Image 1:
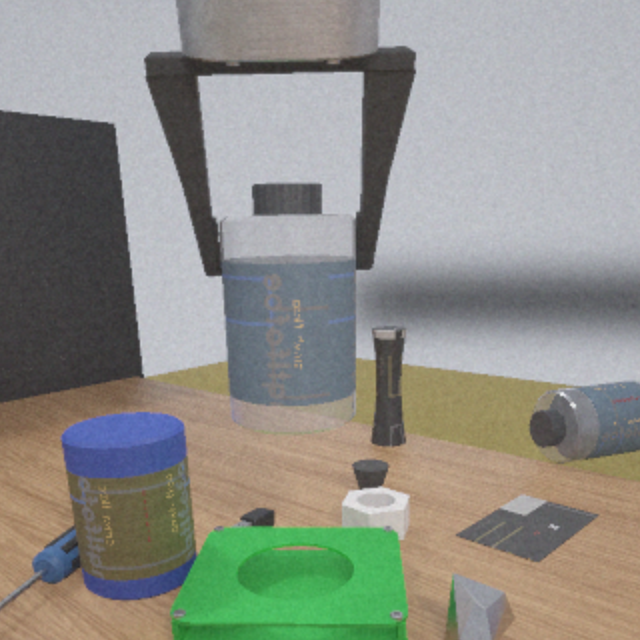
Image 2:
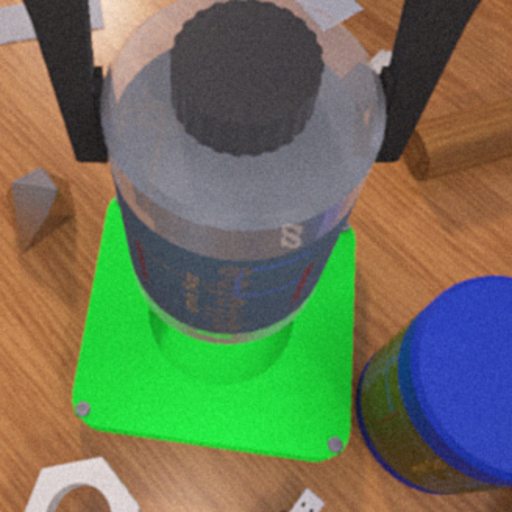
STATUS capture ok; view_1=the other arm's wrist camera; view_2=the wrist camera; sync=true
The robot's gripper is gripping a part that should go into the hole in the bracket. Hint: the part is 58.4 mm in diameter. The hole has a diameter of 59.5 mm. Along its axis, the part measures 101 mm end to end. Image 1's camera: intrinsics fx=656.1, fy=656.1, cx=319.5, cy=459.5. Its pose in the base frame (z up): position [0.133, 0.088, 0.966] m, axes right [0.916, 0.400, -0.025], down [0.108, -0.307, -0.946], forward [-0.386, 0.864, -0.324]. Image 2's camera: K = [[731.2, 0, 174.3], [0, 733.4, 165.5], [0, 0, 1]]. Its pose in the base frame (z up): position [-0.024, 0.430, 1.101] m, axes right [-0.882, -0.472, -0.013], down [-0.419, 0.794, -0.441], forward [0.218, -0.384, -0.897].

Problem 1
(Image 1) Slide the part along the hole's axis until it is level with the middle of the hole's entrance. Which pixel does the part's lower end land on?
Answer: (299, 566)
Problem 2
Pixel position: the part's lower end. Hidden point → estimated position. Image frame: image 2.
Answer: (225, 252)
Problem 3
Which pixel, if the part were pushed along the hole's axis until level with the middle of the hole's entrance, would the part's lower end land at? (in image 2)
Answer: (215, 317)
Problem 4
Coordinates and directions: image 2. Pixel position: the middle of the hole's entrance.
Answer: (221, 310)
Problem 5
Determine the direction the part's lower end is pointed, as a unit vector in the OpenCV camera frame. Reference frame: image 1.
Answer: [0.01, 0.94, 0.35]
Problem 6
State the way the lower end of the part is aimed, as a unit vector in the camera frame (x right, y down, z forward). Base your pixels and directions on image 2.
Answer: [0.02, 0.46, 0.89]
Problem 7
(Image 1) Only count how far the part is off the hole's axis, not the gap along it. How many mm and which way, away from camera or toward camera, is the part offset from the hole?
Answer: 2.9 mm away from the camera.
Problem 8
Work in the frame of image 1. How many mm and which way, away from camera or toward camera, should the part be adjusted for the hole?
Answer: 2.9 mm toward the camera.
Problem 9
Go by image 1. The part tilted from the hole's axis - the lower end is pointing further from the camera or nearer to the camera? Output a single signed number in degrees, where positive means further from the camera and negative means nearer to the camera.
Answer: 1
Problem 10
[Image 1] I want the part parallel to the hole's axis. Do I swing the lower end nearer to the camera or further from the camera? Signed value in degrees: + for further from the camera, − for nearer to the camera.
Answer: -1
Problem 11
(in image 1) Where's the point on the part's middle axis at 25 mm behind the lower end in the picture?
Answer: (292, 364)
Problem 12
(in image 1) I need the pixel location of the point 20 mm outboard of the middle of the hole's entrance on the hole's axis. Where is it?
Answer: (293, 533)
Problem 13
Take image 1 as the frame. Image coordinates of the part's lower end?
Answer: (293, 417)
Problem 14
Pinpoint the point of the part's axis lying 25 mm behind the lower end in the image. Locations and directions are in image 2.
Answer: (228, 220)
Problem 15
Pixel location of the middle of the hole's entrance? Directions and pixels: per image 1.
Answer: (295, 569)
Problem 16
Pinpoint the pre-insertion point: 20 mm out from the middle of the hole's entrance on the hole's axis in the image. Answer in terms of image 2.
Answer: (223, 296)
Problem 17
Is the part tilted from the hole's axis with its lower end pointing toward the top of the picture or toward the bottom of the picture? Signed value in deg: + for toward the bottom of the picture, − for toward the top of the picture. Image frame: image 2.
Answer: 1
